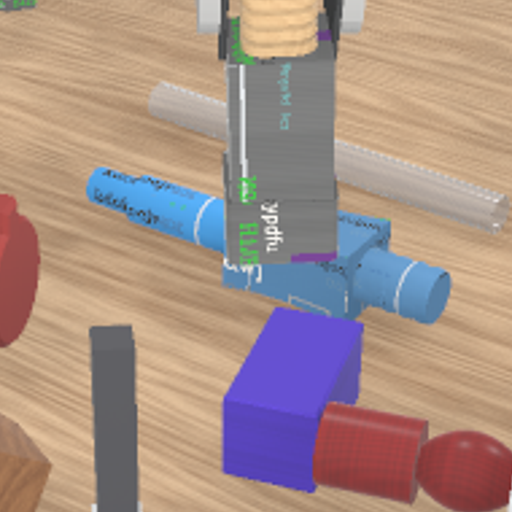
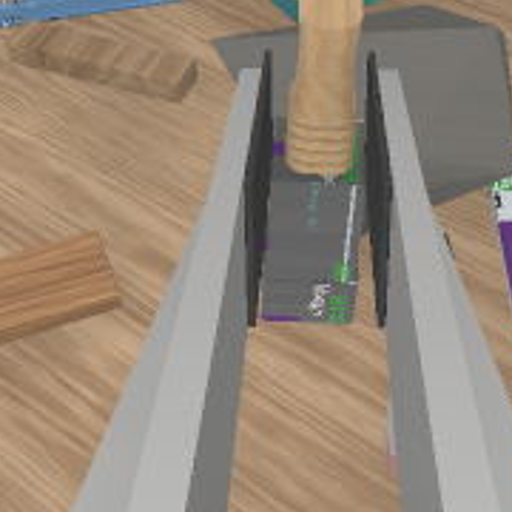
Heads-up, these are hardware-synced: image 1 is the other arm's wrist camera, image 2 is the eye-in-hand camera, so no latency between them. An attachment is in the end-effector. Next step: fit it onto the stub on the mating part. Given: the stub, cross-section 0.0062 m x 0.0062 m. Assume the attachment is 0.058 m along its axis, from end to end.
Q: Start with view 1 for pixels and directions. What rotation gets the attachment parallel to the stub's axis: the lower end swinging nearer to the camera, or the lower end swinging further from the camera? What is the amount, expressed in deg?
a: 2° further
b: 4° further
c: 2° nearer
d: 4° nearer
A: c
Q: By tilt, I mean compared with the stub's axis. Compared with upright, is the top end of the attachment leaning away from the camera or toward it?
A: toward
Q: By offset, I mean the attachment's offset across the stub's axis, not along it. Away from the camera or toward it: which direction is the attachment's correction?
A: Toward the camera.
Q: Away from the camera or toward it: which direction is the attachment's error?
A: Away from the camera.
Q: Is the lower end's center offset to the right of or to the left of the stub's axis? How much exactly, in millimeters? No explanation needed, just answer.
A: 24.3 mm right
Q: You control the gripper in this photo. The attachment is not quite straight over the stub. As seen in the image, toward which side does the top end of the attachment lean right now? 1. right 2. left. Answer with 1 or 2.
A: 2
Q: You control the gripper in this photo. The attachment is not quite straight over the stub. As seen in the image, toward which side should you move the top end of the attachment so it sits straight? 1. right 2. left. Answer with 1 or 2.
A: 1
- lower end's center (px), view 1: [279, 235]
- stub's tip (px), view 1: [112, 337]
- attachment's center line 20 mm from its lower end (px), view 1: [278, 115]
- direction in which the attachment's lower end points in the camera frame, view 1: [0.08, 0.82, 0.56]
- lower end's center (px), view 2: [308, 287]
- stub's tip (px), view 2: [435, 245]
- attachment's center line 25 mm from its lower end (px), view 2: [316, 183]
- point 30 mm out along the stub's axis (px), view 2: [453, 129]
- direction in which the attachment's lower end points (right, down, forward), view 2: [-0.08, 0.78, 0.63]
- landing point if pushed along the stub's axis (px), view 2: [307, 311]
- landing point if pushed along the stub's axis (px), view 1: [278, 273]
